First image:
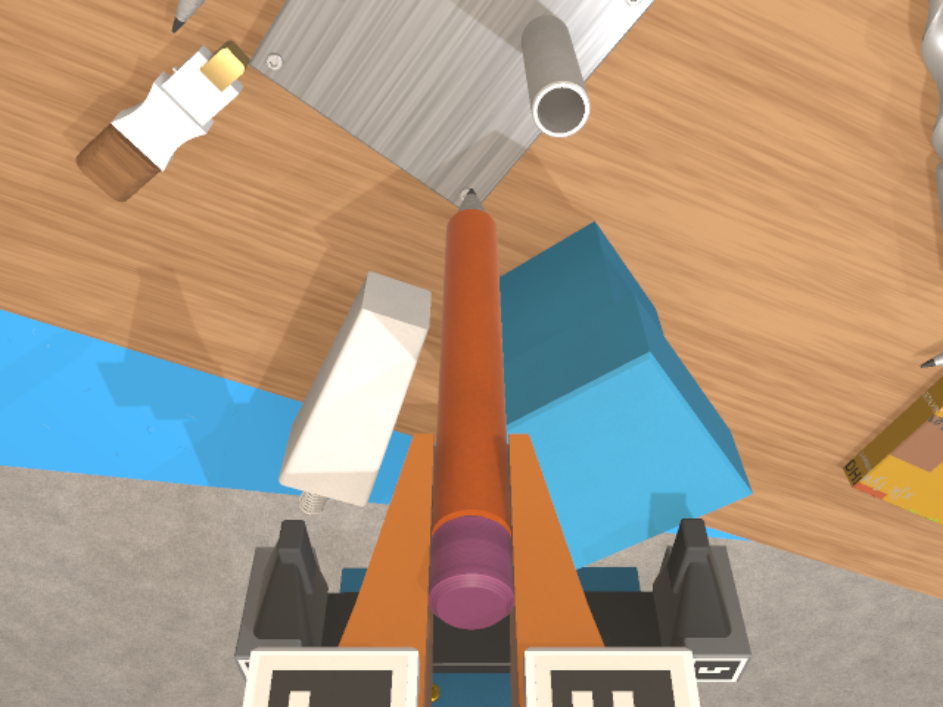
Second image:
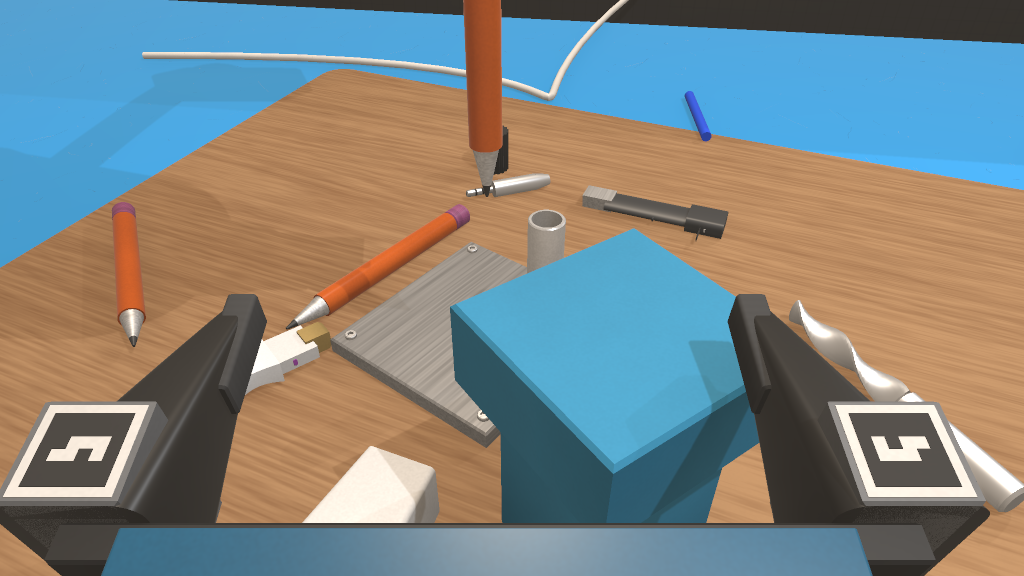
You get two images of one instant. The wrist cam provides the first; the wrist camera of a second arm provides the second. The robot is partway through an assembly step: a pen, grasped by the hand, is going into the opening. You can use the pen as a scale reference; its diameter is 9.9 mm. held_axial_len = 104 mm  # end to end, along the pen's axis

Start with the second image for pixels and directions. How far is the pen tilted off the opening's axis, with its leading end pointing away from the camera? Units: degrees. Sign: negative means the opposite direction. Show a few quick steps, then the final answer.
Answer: If it were straight, the pen would be seen about 59° from end-on
It's seen about 59° from end-on
Its back end leans 59 - 59 = 0°
So: 0
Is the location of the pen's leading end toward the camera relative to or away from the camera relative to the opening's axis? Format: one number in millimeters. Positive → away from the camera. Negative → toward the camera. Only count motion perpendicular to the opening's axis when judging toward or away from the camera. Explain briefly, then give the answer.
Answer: The second image: leading end at (486, 196), opening at (546, 219)
The first image: leading end at (471, 190), opening at (561, 110)
Let g be the gap along the axis, d the offset away from the second image's camera, and s the offset to the right in the second image
s ≈ -19.5 mm
In the second image it looks 6.6 mm out along the axis: 0.84 g + 0.54 d + 0.03 s = 6.6
In the first image it looks 11.1 mm out along the axis: 0.38 g - 0.89 d + 0.25 s = 11.1
Solving: g = 15.8 mm, d = -11.2 mm
So: -11.2
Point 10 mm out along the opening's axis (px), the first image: (565, 128)
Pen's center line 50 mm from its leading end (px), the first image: (471, 328)
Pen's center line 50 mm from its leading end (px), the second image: (483, 34)
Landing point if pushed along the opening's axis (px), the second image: (488, 237)
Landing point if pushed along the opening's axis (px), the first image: (471, 158)
